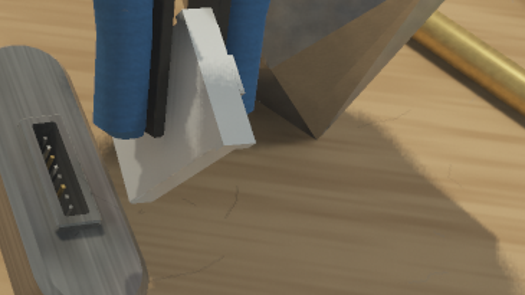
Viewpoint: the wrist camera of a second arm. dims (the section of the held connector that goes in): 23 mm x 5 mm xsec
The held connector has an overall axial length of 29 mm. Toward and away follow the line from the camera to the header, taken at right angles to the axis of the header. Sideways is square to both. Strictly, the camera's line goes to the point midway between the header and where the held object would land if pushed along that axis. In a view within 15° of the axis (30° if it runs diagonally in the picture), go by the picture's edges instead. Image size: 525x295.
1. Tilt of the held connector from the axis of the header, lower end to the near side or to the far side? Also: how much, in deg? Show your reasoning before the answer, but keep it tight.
Lower end at (126, 148)
20 mm back along its center line: (185, 101)
If it were straight, that would be at (169, 80)
The difference has a component of 10.2 px to the near side
At about 4.25 px/mm, that's 10.2 / 4.25 = 2.4 mm
Its top leans asin(2.4 / 20) = 7° that way, so its lower end points to the far side
So: Far side, 7°
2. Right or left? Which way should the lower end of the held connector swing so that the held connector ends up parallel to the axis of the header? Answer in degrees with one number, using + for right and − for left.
12
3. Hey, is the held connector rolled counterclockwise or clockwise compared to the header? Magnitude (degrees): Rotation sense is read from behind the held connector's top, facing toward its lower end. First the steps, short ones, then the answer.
Across its lower end, its midline runs from (112, 95) to (141, 203)
Matched to the header, that would run from (112, 95) to (141, 203)
So it's rolled about 0°
So: 0°
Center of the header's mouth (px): (59, 167)
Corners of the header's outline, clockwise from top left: (31, 124), (55, 121), (90, 213), (64, 216)
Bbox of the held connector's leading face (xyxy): [100, 95, 153, 204]
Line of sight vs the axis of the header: 39°
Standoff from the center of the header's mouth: 8.0 mm
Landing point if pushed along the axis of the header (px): (112, 171)
